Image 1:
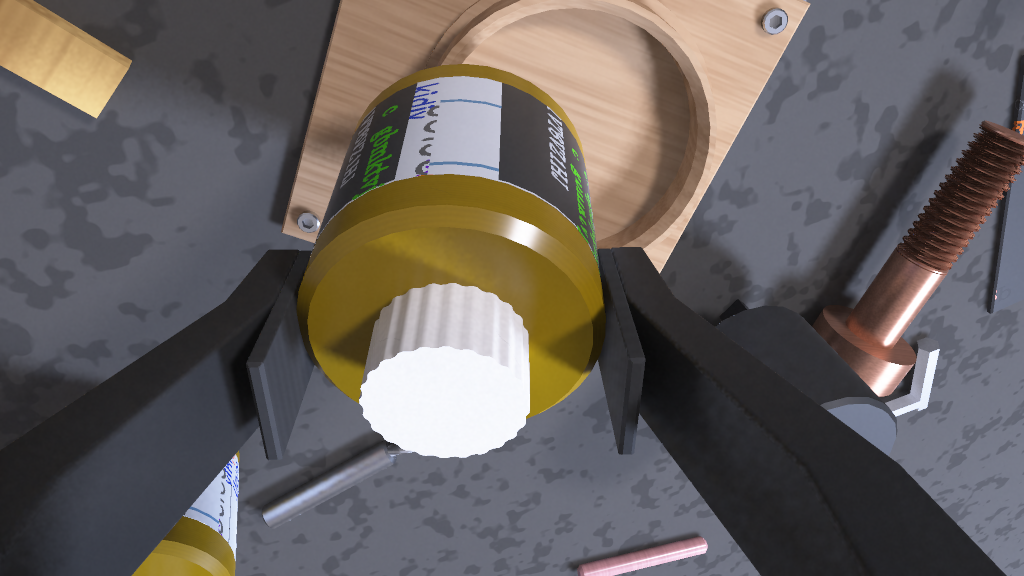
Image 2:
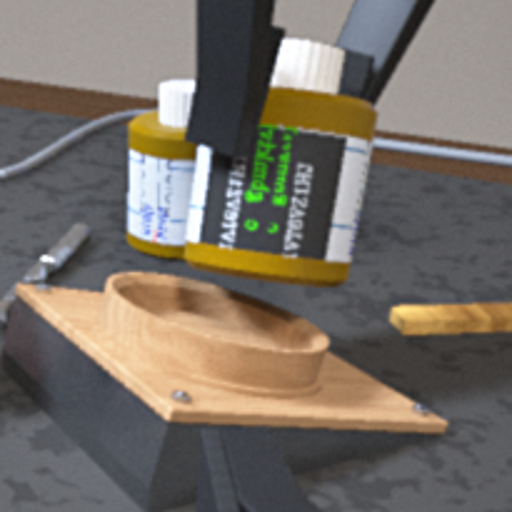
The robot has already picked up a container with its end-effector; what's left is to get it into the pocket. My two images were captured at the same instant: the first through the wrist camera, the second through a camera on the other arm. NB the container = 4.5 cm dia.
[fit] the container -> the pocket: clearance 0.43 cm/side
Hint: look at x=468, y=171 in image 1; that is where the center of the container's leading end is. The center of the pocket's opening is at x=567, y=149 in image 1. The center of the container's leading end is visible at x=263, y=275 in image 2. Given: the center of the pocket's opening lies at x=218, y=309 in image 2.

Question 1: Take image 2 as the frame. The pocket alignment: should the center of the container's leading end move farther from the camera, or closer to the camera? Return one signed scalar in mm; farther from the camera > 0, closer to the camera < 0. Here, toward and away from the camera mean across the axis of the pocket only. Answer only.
-17.8

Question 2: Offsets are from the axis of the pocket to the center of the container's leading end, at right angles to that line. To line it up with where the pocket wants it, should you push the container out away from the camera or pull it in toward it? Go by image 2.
Pull in

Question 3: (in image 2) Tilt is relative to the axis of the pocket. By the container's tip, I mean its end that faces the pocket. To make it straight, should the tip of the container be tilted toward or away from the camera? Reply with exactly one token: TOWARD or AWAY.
AWAY
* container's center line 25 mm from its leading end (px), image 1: x=460, y=250
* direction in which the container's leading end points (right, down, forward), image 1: [0.01, -0.65, 0.76]
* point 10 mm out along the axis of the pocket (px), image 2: x=228, y=273
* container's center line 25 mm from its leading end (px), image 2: x=279, y=181
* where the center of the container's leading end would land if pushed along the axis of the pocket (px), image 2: x=254, y=305
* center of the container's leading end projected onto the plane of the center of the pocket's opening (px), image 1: x=469, y=155

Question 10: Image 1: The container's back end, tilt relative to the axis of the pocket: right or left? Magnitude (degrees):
2 degrees left
